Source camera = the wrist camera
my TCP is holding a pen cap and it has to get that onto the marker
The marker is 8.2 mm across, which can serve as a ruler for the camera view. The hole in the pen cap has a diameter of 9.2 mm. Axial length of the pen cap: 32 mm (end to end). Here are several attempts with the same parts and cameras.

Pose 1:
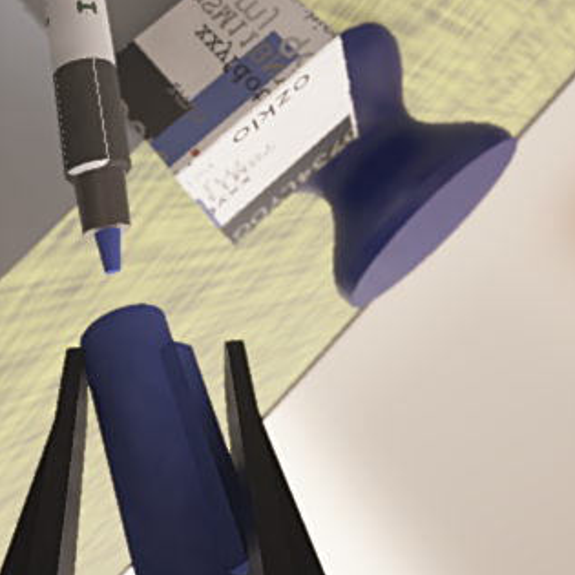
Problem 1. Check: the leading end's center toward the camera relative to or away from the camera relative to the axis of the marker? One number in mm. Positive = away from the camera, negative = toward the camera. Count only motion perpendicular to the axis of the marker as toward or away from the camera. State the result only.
-7.8

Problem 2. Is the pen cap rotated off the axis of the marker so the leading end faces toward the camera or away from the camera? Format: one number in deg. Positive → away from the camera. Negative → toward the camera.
18.2

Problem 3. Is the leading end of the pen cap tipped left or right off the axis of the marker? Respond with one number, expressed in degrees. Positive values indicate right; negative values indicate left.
-7.4
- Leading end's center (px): (122, 328)
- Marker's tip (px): (113, 271)
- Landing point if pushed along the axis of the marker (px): (112, 258)
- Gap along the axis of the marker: 9.1 mm

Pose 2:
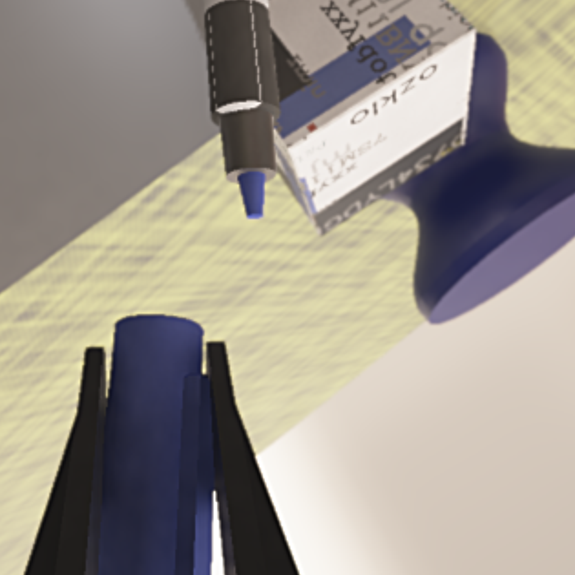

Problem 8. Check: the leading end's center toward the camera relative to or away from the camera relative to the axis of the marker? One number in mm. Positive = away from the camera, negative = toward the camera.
0.0

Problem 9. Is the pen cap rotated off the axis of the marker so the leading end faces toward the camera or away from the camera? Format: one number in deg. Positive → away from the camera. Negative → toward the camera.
5.2

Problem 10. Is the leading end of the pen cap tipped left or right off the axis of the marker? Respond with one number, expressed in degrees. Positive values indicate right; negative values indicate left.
5.1
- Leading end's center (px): (159, 325)
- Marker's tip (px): (254, 216)
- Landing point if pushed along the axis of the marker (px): (156, 222)
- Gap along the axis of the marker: 13.4 mm

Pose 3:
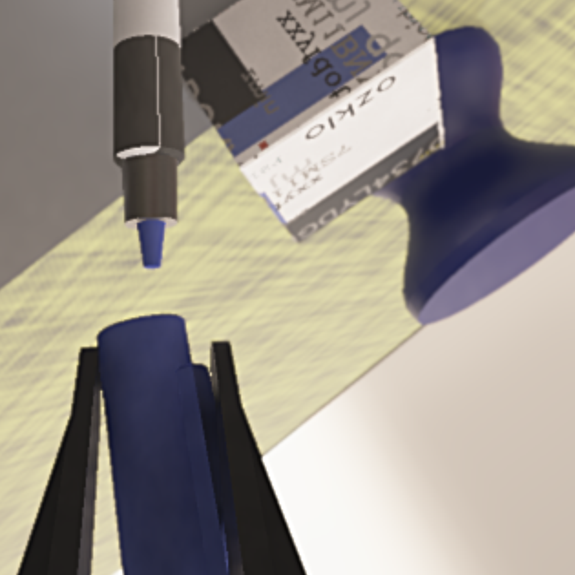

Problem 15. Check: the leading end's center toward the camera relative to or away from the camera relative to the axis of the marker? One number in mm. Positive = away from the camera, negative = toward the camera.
-0.1

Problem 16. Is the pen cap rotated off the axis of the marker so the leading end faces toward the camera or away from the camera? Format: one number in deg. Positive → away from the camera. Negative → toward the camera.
5.4

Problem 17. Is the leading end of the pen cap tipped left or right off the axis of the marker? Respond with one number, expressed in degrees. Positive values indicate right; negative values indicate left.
-7.6
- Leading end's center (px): (140, 326)
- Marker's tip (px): (152, 267)
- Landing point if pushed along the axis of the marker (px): (139, 267)
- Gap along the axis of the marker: 7.4 mm

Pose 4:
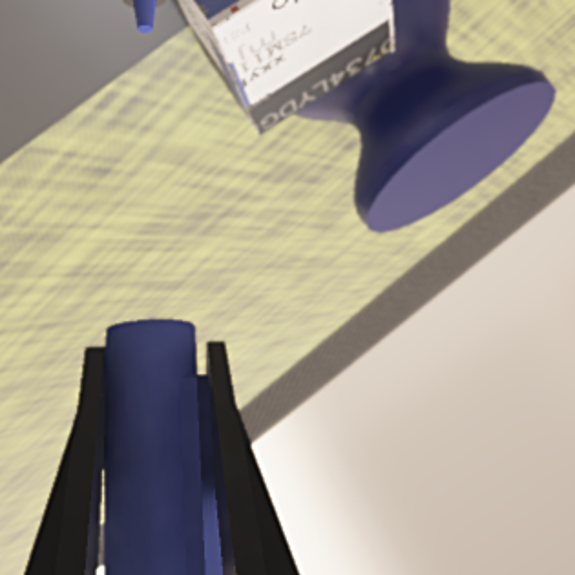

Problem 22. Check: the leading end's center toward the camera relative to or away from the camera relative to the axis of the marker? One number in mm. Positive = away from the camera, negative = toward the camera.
0.0

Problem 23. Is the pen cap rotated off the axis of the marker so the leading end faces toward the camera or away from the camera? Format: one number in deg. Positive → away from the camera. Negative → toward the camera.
0.0

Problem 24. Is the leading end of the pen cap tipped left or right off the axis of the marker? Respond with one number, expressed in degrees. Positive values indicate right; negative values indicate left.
0.0
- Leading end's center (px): (150, 326)
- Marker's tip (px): (145, 29)
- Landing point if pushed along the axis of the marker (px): (145, 29)
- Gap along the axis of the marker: 44.2 mm

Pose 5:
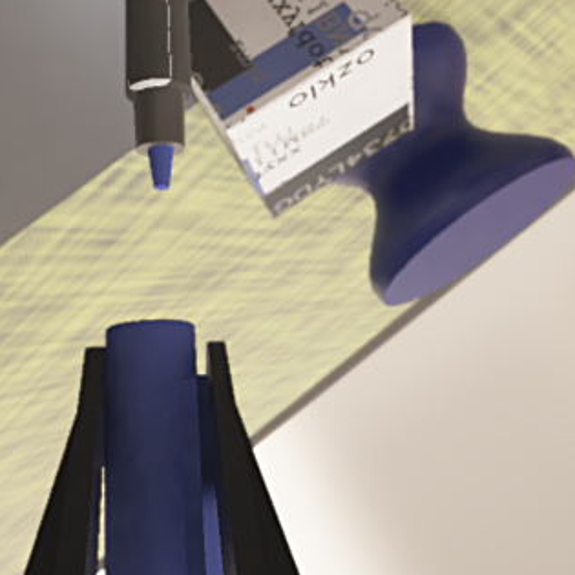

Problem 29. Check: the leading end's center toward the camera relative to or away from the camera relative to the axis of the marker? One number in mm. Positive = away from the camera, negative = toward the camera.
-3.5

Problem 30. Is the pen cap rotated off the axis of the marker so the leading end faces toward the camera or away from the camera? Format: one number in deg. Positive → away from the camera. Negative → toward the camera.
-0.2

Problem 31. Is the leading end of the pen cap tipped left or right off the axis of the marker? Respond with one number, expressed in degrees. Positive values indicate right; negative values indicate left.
-0.2
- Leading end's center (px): (150, 326)
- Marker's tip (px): (161, 187)
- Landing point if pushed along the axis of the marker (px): (147, 180)
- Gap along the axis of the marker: 19.3 mm

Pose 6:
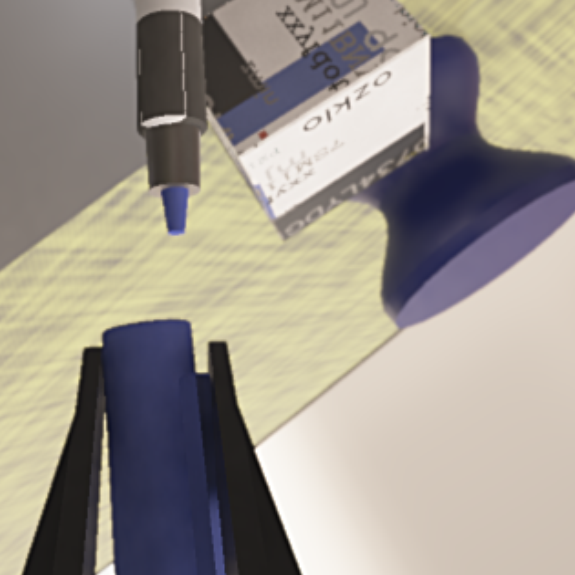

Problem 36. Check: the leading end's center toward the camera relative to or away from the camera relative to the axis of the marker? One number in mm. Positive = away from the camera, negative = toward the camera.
0.2

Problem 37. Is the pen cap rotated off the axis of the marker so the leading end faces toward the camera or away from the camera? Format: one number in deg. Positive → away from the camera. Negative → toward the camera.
-1.6

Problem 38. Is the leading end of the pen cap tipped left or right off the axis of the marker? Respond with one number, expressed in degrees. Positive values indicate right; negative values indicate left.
-3.8
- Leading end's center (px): (146, 326)
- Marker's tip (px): (176, 232)
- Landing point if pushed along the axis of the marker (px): (144, 234)
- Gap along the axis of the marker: 11.8 mm

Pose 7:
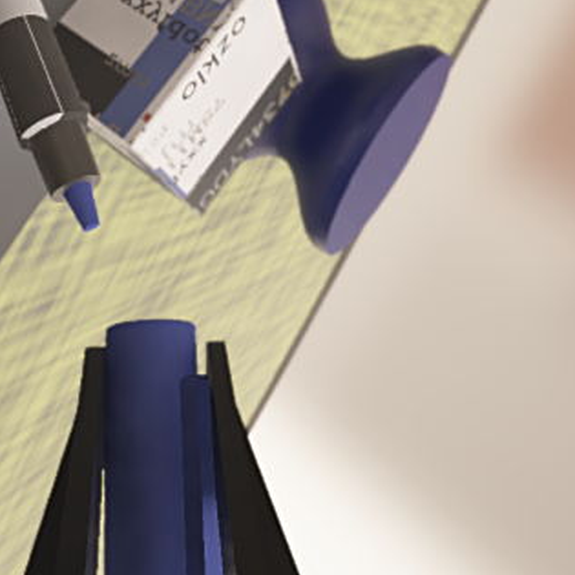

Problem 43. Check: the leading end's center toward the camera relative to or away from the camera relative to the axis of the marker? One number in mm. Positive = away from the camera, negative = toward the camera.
3.3

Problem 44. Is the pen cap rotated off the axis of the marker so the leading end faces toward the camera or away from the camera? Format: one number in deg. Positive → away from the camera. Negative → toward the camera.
-0.9

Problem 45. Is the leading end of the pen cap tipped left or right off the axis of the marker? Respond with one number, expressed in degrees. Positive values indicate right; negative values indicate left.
22.0
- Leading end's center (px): (150, 326)
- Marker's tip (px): (91, 227)
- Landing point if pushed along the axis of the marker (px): (110, 226)
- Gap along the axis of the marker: 14.2 mm
